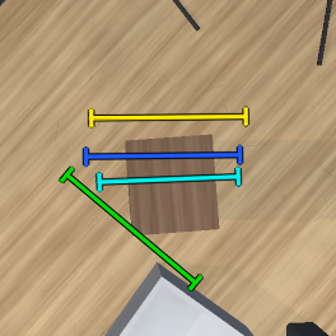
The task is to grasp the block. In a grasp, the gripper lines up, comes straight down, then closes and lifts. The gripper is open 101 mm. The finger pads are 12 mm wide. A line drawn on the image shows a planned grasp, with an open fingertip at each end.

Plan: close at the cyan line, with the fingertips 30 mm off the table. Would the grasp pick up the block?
Yes.
